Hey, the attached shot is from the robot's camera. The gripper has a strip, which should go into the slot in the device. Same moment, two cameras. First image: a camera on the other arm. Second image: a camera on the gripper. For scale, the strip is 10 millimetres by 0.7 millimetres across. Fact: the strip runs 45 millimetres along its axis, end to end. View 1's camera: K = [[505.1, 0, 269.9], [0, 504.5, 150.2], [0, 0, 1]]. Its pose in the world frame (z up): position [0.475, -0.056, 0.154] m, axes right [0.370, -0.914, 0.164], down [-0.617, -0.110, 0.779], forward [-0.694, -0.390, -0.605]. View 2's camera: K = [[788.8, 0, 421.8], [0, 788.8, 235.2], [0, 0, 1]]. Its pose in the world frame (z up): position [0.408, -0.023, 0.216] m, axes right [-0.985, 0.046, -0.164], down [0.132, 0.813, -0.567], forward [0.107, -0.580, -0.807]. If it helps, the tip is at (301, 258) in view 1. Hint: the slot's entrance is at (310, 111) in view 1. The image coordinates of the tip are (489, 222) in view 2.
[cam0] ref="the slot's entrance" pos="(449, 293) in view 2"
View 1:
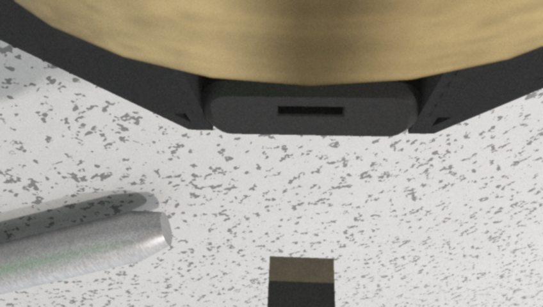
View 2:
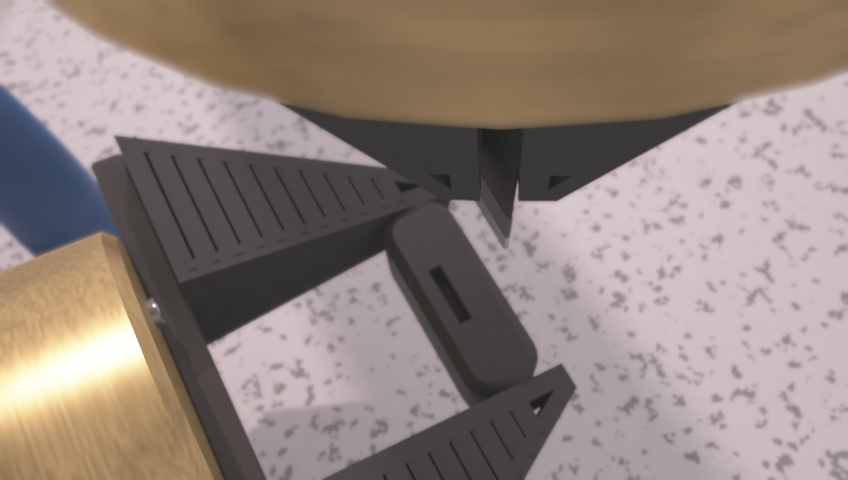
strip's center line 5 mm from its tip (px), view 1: (301, 289)
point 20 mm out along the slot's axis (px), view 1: (308, 210)
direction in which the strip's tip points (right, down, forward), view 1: [0.04, -0.82, 0.58]
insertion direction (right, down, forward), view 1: [0.06, -0.80, 0.59]
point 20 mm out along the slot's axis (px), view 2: (448, 249)
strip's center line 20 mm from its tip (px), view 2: (496, 152)
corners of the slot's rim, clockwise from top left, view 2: (428, 270), (439, 265), (470, 317), (460, 323)
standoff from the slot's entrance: 24.7 mm
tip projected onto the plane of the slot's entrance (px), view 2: (485, 280)
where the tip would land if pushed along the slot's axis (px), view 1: (304, 135)
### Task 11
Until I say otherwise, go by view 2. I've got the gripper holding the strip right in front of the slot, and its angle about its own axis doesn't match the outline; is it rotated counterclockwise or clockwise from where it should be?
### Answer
It's rotated 2° clockwise from where it should be.
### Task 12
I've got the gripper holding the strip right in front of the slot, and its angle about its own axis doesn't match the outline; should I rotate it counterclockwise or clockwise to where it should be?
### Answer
Rotate it 2° counterclockwise.
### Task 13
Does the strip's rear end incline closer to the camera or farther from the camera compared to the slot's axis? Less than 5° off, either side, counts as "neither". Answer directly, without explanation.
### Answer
neither
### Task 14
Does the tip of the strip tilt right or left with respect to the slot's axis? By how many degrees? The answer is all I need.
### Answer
left, 1°
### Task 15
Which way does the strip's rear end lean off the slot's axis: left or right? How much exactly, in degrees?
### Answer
right, 1°
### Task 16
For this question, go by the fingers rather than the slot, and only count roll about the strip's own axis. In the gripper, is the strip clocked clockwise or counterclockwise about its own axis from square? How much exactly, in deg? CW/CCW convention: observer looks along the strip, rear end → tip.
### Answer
counterclockwise, 30°
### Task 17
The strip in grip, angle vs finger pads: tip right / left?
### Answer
left
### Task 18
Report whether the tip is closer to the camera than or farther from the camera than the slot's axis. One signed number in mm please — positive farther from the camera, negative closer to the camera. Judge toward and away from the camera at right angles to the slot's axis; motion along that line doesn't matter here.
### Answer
2.7
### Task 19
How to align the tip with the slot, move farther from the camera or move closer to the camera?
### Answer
closer
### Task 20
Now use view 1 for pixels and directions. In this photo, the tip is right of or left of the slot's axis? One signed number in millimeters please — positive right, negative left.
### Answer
-0.9
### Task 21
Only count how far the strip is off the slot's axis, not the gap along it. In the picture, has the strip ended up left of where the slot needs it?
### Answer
Yes
